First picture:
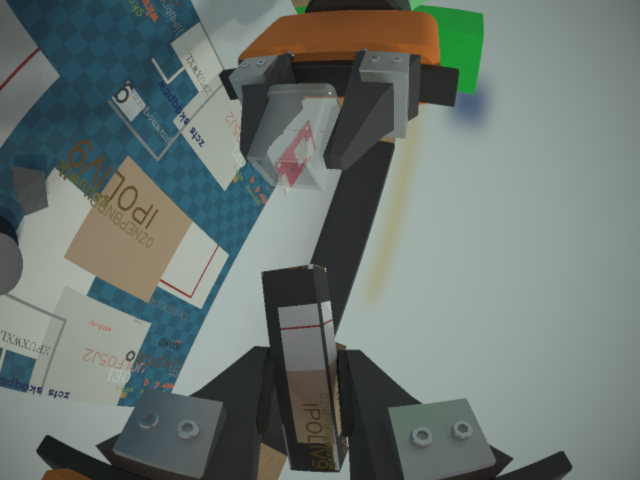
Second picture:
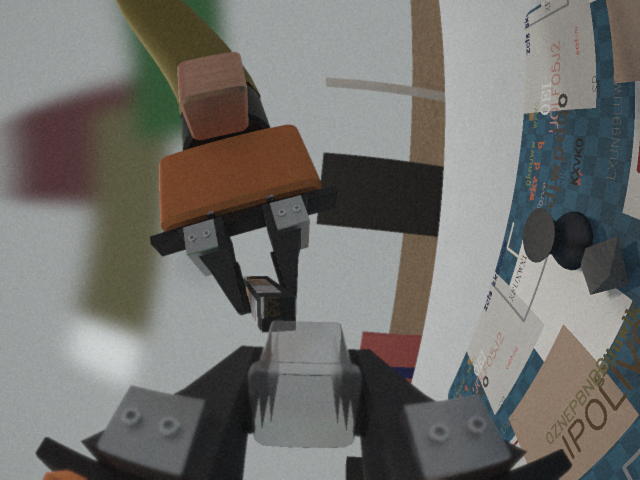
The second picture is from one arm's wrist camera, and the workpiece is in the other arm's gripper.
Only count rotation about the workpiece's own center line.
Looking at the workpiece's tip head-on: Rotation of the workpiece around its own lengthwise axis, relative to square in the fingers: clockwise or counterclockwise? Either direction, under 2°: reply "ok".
Clockwise
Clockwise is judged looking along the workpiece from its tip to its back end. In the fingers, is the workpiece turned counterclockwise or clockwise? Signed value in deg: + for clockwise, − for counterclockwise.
17
